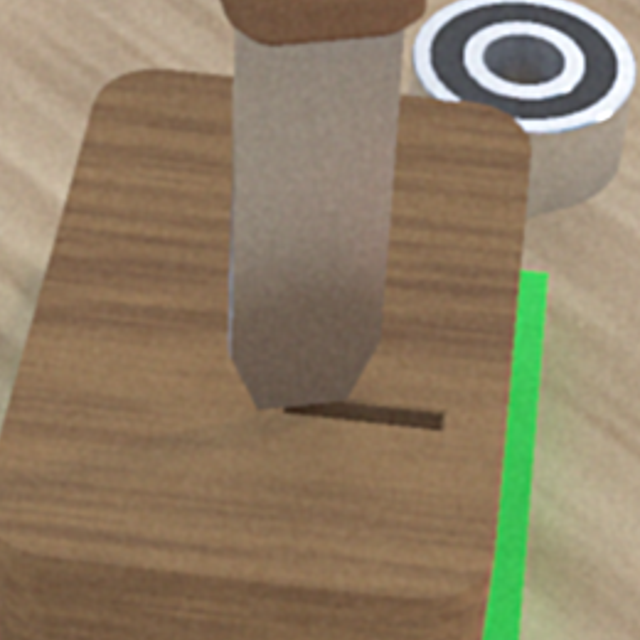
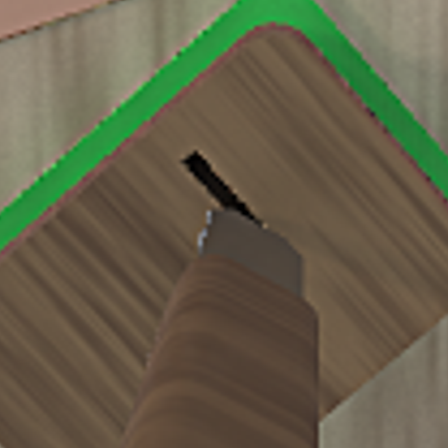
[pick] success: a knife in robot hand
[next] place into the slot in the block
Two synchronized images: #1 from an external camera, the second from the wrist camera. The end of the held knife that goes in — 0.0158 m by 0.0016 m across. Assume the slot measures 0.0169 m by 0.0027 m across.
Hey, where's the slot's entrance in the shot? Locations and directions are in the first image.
(363, 411)
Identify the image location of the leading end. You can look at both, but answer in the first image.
(301, 402)
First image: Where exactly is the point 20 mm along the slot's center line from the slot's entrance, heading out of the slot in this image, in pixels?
(374, 271)
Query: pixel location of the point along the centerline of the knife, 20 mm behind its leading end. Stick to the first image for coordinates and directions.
(309, 253)
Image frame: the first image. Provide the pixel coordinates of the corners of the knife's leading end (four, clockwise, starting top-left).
(256, 405), (345, 394), (347, 399), (257, 410)
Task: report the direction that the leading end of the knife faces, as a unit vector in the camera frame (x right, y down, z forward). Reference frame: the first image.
[-0.06, 0.70, 0.71]
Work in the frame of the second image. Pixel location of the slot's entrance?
(225, 197)
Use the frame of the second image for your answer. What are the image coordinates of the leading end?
(257, 225)
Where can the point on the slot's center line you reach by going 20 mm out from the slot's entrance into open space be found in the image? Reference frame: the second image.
(222, 221)
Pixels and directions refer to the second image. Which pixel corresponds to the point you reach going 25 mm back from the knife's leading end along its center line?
(250, 268)
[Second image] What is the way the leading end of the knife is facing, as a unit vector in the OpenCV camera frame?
[0.04, -0.26, 0.96]
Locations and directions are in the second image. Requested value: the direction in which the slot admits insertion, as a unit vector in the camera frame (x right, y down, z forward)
[0.00, -0.22, 0.98]
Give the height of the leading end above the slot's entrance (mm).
1.2
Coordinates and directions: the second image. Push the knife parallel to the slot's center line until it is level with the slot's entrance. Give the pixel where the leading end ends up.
(257, 224)
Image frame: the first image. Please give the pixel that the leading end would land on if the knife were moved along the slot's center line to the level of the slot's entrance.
(301, 410)
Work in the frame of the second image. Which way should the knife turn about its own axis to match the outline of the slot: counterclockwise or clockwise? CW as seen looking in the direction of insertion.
clockwise
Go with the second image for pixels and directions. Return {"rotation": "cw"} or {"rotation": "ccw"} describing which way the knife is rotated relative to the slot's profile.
{"rotation": "ccw"}
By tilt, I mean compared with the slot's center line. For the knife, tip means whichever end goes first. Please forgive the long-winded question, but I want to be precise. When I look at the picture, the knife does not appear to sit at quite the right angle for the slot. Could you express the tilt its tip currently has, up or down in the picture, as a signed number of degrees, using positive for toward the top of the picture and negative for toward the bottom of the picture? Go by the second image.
+2.6°
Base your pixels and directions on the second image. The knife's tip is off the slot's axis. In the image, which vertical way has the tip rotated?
Up
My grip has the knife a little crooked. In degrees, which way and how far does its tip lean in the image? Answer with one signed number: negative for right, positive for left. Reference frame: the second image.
-2.4°
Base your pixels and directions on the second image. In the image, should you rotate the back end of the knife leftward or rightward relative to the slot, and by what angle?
Rightward, 2.4°
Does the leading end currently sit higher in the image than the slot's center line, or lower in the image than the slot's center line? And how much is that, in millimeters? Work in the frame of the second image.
4.2 mm lower
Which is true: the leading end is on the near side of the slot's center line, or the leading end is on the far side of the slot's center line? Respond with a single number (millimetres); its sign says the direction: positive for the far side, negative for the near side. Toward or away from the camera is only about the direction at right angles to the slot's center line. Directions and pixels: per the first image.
-0.6
